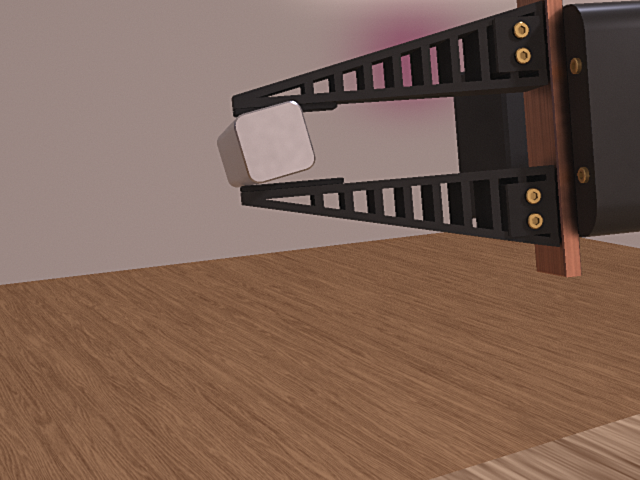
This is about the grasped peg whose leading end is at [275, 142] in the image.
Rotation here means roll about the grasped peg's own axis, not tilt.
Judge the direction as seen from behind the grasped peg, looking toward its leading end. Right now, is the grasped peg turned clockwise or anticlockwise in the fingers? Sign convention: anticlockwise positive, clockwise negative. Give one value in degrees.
-11

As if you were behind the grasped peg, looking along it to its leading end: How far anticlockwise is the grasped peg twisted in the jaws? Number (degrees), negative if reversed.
-11

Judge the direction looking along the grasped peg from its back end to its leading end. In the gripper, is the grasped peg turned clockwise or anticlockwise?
Clockwise
